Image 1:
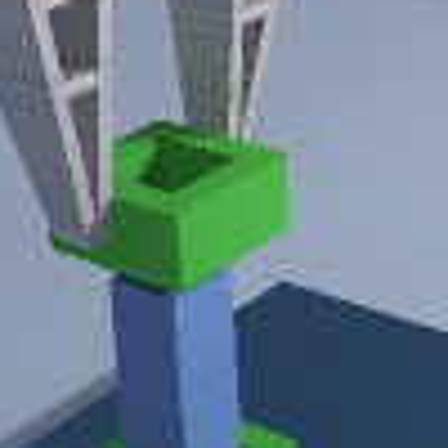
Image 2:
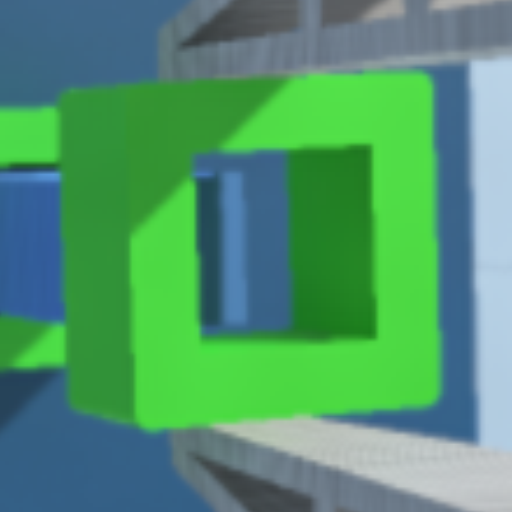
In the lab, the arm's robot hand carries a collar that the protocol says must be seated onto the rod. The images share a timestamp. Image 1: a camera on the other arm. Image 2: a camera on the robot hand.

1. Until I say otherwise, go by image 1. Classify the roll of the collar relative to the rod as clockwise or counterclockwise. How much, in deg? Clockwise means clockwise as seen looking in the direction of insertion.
0°

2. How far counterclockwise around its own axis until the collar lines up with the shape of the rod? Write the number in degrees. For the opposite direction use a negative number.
0

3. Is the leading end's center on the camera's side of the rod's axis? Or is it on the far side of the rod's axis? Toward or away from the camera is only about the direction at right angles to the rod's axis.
far side

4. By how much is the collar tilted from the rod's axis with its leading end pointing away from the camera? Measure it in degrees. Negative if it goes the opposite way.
0
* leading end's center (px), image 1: (171, 238)
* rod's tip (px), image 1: (169, 272)
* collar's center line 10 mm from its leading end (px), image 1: (166, 166)
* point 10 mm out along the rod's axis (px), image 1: (164, 201)
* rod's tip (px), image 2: (175, 251)
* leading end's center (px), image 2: (206, 242)
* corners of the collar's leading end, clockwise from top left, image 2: (54, 90), (342, 78), (351, 388), (66, 412)
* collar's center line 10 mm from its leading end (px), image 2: (283, 247)
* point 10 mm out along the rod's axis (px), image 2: (247, 257)
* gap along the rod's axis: 5 mm
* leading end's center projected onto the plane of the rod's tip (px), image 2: (175, 240)
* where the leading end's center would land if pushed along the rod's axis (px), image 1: (173, 270)
